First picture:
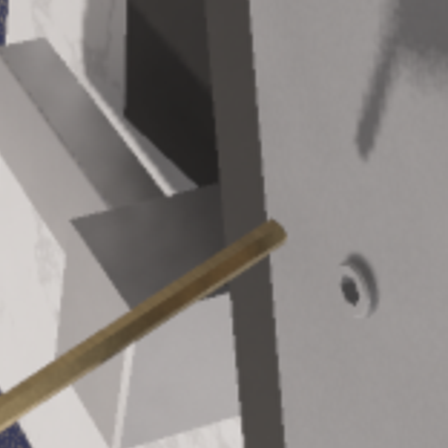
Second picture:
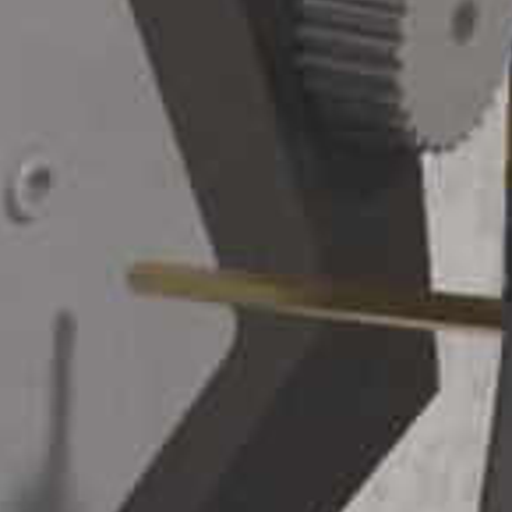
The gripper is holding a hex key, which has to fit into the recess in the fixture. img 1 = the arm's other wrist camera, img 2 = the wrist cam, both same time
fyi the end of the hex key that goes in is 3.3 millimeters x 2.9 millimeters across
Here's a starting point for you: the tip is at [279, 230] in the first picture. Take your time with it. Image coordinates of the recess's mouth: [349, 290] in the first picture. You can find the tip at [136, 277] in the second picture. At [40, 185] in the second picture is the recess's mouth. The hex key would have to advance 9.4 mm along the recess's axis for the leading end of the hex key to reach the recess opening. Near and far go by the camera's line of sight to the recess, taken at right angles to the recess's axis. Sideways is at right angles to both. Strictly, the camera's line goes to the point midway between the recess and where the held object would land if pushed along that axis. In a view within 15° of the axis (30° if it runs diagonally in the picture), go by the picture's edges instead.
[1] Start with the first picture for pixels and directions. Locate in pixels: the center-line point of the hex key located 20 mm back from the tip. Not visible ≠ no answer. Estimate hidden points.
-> [145, 317]

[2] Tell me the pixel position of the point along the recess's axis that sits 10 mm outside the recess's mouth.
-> [278, 310]

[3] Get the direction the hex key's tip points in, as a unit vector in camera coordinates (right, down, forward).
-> [0.83, -0.44, 0.33]

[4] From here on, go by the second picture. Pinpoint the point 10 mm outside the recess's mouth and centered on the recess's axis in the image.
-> [119, 205]

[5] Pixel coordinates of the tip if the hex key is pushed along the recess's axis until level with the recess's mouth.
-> [64, 258]

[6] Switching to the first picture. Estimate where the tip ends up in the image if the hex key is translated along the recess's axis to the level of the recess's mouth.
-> [346, 212]

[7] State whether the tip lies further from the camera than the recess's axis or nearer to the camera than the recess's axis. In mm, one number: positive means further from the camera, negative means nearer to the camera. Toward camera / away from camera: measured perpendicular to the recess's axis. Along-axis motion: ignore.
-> -4.7

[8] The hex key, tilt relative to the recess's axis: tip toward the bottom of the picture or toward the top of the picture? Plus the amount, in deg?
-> Up, 16°

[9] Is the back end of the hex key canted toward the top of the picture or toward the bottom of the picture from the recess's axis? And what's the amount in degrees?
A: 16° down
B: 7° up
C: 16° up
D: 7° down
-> A

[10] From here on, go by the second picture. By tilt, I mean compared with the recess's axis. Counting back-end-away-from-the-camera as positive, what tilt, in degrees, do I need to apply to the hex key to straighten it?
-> 16 degrees

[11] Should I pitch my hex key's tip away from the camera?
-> No.

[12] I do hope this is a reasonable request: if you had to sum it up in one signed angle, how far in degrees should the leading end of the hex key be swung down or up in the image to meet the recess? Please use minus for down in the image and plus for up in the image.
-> +5°

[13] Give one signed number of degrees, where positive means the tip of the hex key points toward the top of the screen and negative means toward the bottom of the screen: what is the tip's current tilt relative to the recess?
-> -5
